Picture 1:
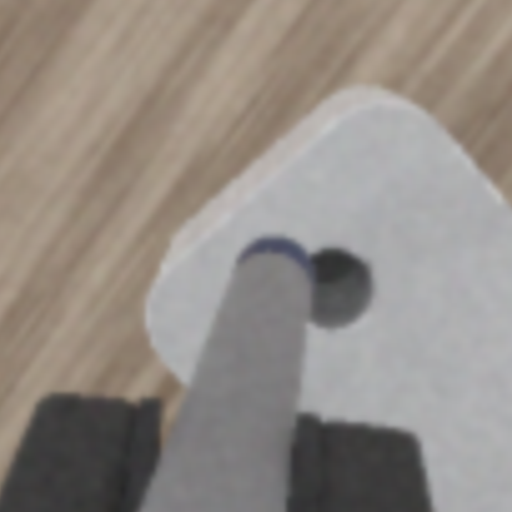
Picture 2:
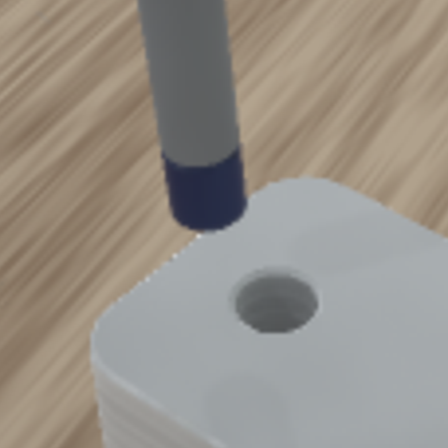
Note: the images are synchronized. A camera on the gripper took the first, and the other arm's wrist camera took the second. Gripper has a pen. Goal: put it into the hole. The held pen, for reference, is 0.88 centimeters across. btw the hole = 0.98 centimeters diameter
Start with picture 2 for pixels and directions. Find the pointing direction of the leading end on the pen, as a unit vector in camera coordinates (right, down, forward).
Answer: [0.03, 0.70, 0.71]
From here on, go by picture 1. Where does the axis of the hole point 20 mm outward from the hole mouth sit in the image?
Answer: (340, 323)
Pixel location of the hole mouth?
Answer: (332, 290)
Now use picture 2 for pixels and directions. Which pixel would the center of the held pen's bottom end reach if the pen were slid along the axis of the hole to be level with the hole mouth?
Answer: (214, 283)
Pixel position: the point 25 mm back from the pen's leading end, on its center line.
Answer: (185, 34)
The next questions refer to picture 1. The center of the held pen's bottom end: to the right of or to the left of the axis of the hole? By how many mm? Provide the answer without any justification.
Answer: left, 6.9 mm
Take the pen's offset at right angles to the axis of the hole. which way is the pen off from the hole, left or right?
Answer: left
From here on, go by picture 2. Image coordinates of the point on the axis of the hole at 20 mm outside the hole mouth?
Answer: (272, 167)
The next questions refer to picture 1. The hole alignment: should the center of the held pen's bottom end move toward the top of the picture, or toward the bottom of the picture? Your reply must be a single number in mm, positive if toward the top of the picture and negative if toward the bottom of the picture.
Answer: -3.9
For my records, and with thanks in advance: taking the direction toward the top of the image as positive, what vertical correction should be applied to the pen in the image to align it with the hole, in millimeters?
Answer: -3.9 mm
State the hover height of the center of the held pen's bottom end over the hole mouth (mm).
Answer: 11.4 mm
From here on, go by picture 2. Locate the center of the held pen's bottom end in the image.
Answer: (209, 211)
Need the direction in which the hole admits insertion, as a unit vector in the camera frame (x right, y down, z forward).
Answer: [-0.02, 0.73, 0.68]
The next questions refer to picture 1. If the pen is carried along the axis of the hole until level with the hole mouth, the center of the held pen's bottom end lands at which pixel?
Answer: (274, 257)
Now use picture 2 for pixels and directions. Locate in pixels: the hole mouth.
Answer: (276, 299)
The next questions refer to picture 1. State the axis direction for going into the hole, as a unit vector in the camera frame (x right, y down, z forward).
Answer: [0.02, -0.24, 0.97]
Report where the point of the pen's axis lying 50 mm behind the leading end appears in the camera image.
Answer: (242, 401)
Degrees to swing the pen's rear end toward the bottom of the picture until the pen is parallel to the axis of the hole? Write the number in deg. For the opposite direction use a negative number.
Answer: -2
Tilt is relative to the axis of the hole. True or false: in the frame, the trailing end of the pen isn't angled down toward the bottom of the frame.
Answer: False
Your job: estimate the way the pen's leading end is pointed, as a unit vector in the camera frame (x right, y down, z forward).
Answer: [0.08, -0.27, 0.96]
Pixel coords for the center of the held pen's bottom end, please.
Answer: (274, 272)
